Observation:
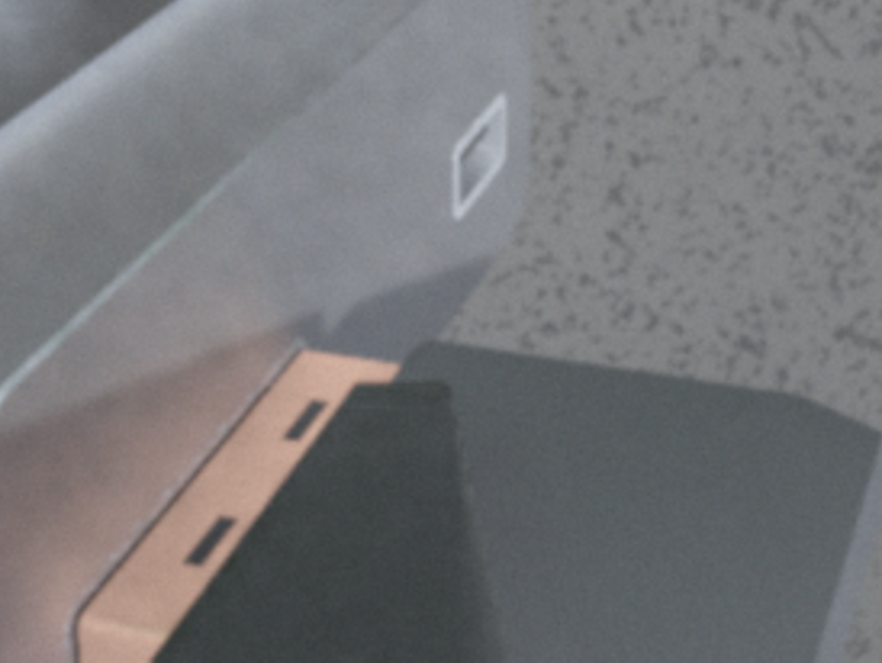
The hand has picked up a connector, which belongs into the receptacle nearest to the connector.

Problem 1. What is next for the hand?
It's lined up and straight, so push it straight in.
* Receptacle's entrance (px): (200, 495)
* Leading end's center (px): (202, 495)
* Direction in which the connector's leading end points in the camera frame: [-0.96, -0.09, 0.28]
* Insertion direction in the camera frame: [-0.96, -0.09, 0.28]
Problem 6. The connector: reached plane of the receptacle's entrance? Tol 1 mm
Yes
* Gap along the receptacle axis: 0.2 mm
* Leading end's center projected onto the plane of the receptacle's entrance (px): (200, 495)
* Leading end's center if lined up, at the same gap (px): (202, 495)
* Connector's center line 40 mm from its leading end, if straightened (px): (814, 603)
